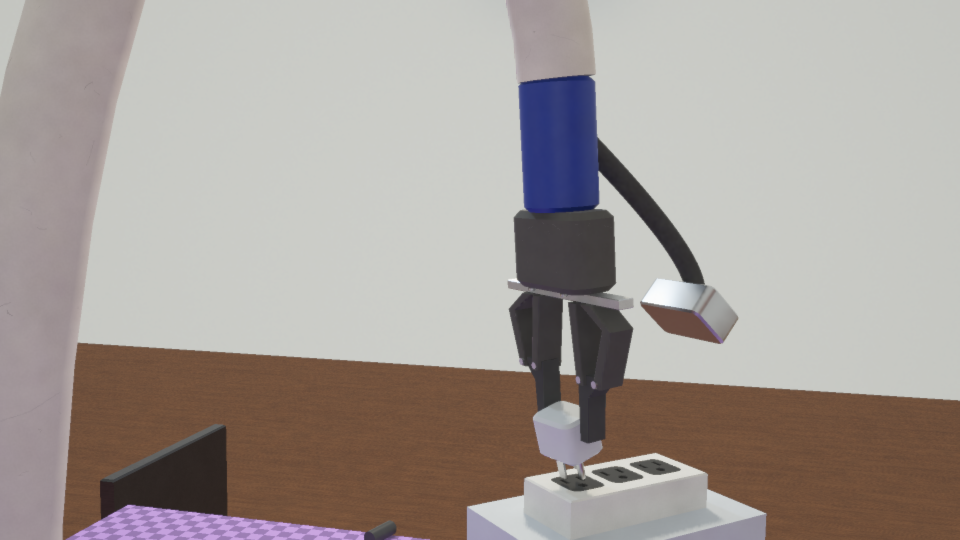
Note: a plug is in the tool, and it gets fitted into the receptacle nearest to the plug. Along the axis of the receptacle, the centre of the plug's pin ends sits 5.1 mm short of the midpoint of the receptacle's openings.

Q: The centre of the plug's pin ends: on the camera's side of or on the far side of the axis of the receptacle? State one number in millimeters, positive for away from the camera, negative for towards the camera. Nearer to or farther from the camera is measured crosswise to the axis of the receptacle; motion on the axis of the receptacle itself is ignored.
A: -2.8
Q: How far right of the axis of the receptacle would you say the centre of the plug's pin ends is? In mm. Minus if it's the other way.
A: -0.8
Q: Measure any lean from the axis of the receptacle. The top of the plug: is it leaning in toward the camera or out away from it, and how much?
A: In toward the camera, 10 degrees
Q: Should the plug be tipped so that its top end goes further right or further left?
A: right
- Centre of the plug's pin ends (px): [576, 475]
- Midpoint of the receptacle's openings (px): [577, 482]
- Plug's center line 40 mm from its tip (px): [564, 419]
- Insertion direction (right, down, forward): [-0.01, 0.99, 0.10]
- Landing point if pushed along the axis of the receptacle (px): [576, 483]
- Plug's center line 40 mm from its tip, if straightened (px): [578, 415]
